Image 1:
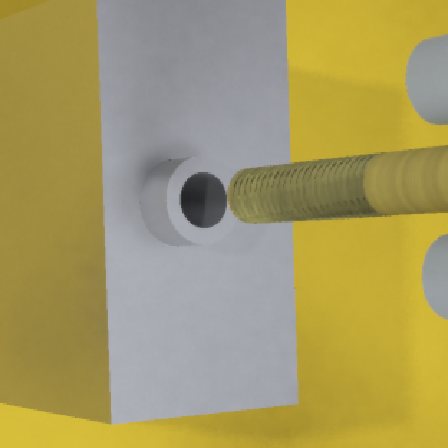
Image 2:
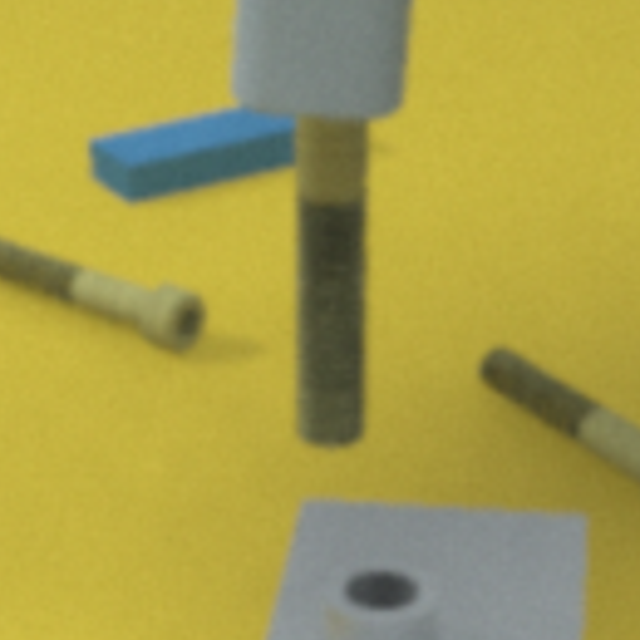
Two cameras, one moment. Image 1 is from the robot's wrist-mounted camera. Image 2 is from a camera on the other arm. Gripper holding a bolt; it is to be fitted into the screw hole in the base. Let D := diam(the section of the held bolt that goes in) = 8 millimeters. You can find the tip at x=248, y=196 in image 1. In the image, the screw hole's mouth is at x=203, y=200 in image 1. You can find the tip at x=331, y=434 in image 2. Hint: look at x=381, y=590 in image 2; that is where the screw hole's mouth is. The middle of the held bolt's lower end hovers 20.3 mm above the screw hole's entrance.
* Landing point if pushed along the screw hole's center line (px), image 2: x=330, y=588
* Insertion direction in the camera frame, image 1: [-0.51, 0.00, 0.86]
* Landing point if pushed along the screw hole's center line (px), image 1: x=172, y=202
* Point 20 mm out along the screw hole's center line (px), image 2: x=383, y=437
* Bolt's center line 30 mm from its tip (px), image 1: x=391, y=183
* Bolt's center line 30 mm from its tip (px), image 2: x=331, y=185

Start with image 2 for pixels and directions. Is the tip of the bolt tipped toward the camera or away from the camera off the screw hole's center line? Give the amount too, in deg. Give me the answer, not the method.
0°

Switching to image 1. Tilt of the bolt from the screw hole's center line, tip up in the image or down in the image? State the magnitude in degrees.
0°

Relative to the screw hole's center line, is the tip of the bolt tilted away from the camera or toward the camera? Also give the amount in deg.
0°
